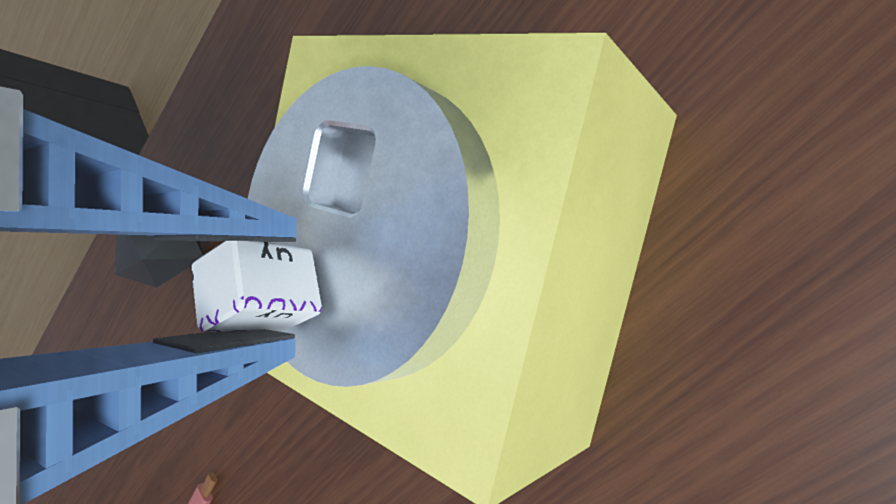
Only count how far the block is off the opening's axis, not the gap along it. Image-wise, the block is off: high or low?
Low
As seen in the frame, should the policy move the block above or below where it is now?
Above
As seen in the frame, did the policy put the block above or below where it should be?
Below
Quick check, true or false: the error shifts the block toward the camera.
False
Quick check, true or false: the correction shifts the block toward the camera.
True
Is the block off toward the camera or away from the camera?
away from the camera
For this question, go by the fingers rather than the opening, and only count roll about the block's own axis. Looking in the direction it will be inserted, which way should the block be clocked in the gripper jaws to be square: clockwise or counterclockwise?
Clockwise
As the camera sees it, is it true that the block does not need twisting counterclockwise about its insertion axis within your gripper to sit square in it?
Yes
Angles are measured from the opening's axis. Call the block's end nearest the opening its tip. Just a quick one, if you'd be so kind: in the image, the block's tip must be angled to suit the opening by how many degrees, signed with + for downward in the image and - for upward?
-4°
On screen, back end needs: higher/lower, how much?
Lower, 4°
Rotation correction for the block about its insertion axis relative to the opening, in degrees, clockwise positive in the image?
+36
